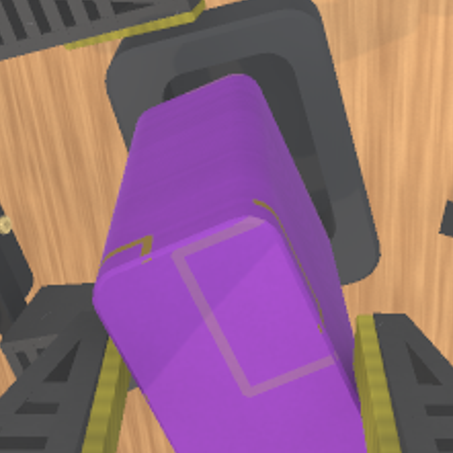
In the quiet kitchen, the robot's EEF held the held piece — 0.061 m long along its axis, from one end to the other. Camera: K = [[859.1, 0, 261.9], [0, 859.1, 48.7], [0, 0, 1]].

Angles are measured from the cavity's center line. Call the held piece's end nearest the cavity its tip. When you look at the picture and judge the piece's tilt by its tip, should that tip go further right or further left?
The tip should go further right.

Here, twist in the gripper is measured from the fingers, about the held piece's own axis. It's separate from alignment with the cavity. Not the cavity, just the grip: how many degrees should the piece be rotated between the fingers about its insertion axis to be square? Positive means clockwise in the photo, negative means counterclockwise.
24°

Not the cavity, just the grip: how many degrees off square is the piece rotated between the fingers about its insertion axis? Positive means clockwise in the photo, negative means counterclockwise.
-24°

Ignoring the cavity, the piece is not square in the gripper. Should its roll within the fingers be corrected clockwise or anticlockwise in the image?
Clockwise

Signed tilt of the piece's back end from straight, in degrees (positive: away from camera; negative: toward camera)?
-3°

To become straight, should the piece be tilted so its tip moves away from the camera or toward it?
It should be tilted so its tip moves toward the camera.

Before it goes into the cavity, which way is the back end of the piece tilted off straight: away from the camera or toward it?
The back end is tilted 3° toward the camera.

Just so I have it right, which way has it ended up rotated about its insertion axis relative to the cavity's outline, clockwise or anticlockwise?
Anticlockwise

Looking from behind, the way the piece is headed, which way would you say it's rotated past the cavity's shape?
Counterclockwise.

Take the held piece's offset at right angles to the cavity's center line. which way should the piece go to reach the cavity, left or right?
right
